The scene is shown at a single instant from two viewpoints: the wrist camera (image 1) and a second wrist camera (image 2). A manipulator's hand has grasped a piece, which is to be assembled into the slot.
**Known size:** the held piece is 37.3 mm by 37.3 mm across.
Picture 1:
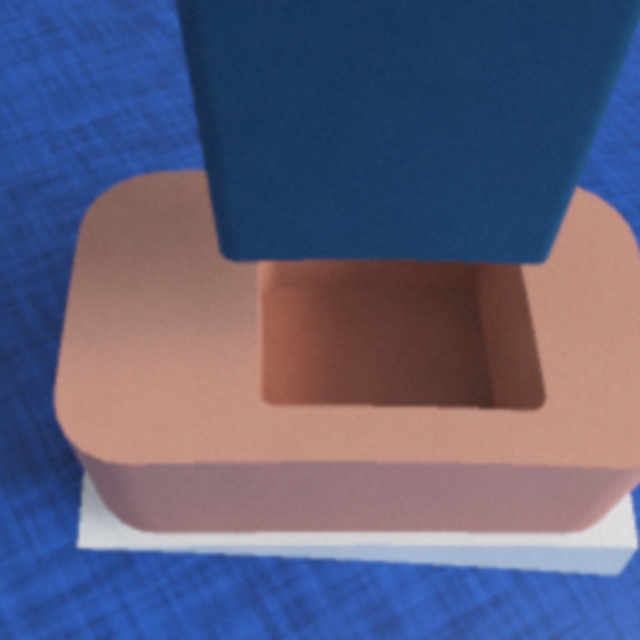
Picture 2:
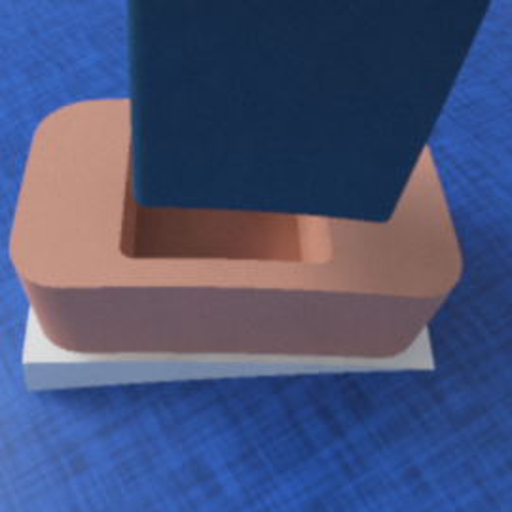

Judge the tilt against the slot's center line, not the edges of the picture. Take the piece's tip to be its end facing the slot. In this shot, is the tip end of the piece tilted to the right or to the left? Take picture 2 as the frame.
It's tilted to the left.
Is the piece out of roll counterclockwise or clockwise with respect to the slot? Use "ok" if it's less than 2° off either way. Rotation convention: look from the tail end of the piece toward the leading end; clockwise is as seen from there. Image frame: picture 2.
ok
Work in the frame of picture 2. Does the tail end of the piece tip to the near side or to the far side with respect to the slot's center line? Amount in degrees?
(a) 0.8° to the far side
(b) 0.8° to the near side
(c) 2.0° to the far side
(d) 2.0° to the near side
c
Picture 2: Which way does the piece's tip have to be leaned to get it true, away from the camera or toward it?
Away
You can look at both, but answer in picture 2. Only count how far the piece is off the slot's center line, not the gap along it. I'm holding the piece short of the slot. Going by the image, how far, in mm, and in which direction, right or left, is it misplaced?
5 mm, right
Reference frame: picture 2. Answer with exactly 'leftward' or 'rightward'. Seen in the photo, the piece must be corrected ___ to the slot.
leftward
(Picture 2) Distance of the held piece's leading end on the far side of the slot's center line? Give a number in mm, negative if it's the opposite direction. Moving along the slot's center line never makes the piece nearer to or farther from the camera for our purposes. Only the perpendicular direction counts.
-7
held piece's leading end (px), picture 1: x=376, y=147
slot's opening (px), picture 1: x=395, y=289
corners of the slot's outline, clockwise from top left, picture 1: x=258, y=193, x=506, y=202, x=548, y=412, x=257, y=406
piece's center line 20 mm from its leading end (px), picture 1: x=385, y=17
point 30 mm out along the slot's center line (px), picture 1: x=426, y=126
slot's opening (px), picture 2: x=224, y=182
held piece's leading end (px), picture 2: x=258, y=130
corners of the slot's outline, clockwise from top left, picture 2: x=132, y=120, x=310, y=125, x=333, y=264, x=118, y=258
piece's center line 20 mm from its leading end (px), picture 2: x=278, y=25
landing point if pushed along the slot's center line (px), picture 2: x=247, y=210
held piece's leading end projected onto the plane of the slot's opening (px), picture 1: x=363, y=249
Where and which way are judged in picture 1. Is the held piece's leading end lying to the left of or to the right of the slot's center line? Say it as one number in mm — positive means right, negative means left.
-5
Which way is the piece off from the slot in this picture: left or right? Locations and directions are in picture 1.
left
